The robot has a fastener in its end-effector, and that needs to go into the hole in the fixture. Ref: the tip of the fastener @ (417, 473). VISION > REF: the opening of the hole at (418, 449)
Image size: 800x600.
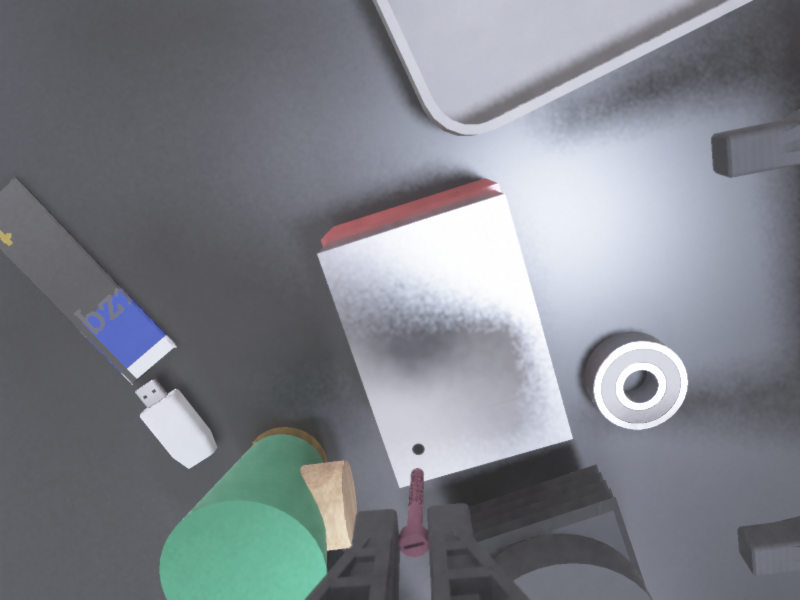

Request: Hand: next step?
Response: Tilt the fastener's tail end 2.2° right and 4.2° towards the camera, pivoting on its tip. Move the fastener 7 mm away from the camera. Then slide it straight in.

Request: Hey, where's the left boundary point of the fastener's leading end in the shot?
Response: (410, 473)

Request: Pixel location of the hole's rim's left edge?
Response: (412, 449)

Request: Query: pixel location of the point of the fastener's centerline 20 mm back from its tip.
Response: (414, 532)

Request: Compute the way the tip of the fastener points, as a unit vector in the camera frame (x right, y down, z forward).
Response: [0.04, -0.31, 0.95]

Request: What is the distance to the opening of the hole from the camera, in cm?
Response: 17.3 cm

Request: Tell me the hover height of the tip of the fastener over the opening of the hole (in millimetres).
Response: 27 mm

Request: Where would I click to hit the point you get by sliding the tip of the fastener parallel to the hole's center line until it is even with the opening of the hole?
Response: (416, 423)

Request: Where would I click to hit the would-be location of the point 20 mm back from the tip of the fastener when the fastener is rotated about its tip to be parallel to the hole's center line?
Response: (418, 525)
